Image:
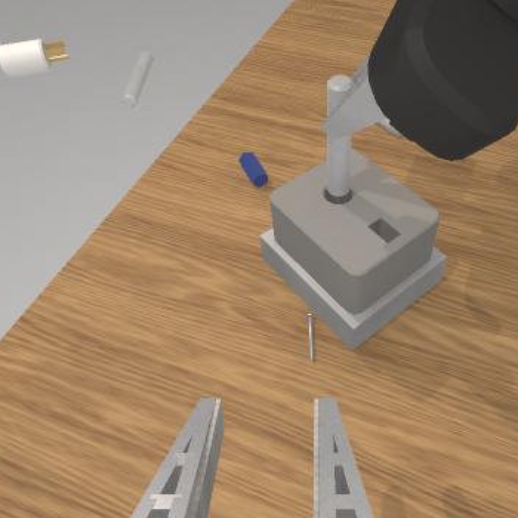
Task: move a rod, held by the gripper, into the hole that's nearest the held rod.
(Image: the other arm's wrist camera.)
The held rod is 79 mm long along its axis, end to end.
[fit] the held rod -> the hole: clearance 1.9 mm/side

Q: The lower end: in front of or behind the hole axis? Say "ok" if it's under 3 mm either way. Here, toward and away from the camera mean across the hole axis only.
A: ok
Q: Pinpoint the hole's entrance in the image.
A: (338, 192)
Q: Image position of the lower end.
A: (338, 190)
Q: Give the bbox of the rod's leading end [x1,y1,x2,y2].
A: [330, 184, 346, 196]
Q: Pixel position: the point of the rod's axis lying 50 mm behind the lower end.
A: (339, 126)
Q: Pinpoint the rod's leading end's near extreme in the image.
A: (338, 196)
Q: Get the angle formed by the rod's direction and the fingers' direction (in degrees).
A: 37.6°
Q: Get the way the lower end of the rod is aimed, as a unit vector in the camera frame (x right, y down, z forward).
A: [0.02, 0.68, 0.73]
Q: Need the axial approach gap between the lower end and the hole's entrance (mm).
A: 1.7 mm
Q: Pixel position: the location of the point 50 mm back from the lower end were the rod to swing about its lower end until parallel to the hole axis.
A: (339, 126)
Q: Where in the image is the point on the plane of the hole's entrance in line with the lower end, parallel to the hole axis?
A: (338, 192)
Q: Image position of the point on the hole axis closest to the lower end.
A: (338, 191)
